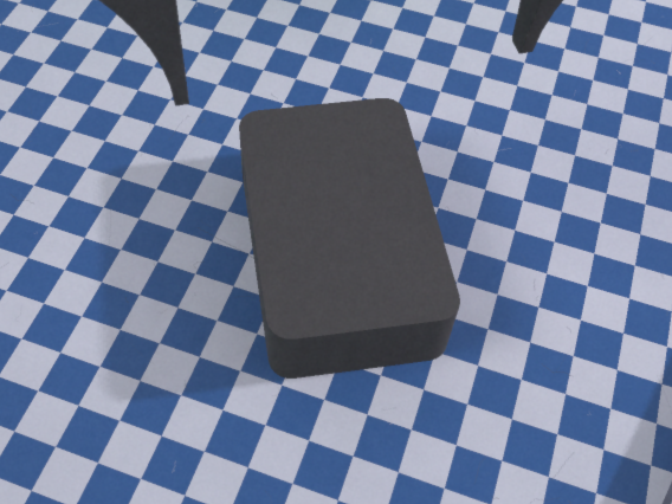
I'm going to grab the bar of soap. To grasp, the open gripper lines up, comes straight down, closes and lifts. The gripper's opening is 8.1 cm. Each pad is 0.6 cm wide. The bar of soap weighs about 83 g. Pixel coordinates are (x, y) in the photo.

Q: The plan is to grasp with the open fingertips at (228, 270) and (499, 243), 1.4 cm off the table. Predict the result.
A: It's held firmly, and lifts cleanly.
